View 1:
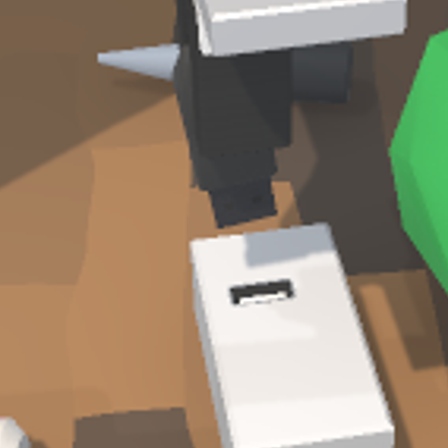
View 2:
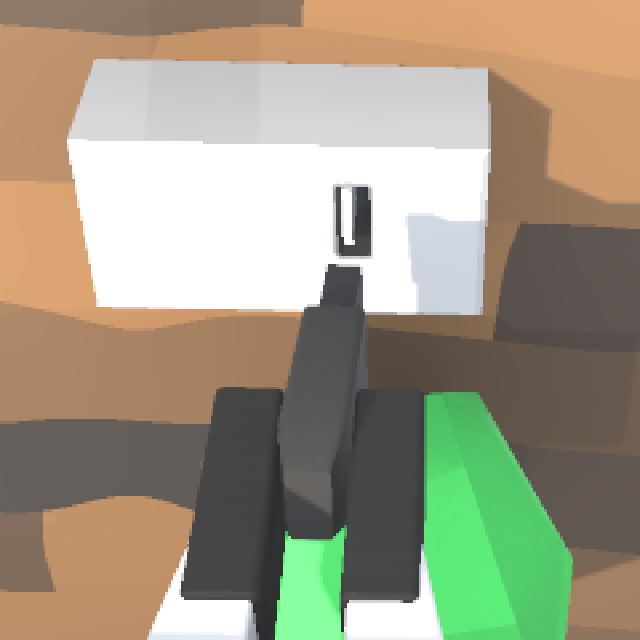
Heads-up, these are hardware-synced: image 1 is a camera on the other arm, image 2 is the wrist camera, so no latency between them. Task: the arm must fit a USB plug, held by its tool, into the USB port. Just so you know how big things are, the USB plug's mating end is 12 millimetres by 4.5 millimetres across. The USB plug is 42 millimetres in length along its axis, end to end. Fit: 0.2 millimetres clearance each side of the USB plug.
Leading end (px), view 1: (245, 215)
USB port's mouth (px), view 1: (261, 292)
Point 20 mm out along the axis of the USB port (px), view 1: (260, 220)
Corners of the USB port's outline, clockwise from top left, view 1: (229, 288), (289, 279), (294, 296), (233, 304)
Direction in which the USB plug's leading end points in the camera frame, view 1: [0.13, 0.68, 0.72]
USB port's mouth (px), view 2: (353, 221)
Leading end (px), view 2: (345, 303)
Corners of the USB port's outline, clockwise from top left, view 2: (334, 185), (369, 186), (371, 256), (337, 255)
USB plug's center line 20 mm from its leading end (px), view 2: (330, 391)
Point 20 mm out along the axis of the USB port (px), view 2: (345, 311)
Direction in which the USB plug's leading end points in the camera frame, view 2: [0.04, -0.59, 0.81]
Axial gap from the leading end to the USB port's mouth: 0.022 m
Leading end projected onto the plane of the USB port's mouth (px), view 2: (354, 205)
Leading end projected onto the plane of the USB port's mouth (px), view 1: (247, 293)
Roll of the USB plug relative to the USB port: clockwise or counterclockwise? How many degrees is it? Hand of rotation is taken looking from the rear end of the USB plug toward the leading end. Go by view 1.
Counterclockwise, 1 deg
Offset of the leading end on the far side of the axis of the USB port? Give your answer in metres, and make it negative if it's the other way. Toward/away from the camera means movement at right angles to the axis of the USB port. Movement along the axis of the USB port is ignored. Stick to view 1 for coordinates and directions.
0.000
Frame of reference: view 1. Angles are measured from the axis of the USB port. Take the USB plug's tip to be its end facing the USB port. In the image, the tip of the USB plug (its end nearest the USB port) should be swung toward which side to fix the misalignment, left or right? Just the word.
left
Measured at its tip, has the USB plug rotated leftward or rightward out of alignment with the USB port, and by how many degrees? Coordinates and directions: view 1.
Rightward, 7°
